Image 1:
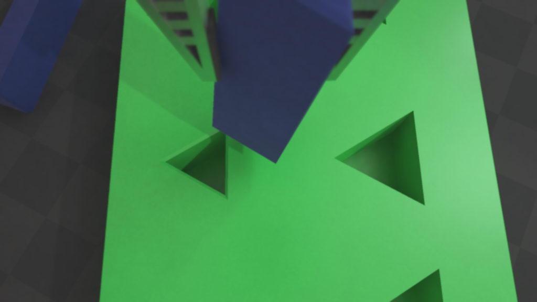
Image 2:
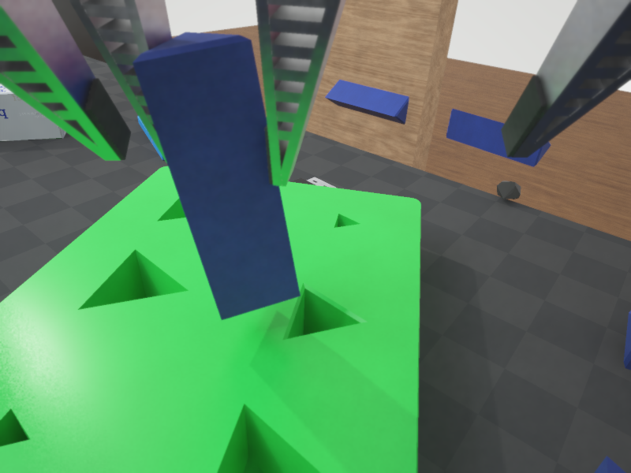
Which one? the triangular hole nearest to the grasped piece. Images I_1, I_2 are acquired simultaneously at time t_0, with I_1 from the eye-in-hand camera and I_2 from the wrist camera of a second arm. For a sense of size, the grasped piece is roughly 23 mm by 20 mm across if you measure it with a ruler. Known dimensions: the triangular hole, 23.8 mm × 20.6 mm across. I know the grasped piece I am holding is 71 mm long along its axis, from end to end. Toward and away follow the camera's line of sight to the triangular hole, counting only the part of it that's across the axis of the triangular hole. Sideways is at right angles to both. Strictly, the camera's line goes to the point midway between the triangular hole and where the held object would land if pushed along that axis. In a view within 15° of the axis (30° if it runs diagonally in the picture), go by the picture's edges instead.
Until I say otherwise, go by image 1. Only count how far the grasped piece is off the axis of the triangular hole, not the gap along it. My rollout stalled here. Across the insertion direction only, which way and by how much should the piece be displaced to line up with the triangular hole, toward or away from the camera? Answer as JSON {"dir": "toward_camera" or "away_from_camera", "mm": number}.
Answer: {"dir": "toward_camera", "mm": 1.2}

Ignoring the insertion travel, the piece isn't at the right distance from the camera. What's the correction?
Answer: Bring it closer to the camera.

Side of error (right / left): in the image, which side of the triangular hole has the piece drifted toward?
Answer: Right

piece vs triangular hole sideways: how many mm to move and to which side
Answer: 18.6 mm, left

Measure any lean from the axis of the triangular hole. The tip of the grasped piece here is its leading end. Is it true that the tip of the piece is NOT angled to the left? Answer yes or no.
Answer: no

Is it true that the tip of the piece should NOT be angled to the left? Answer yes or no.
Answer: yes

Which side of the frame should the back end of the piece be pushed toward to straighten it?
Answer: Left
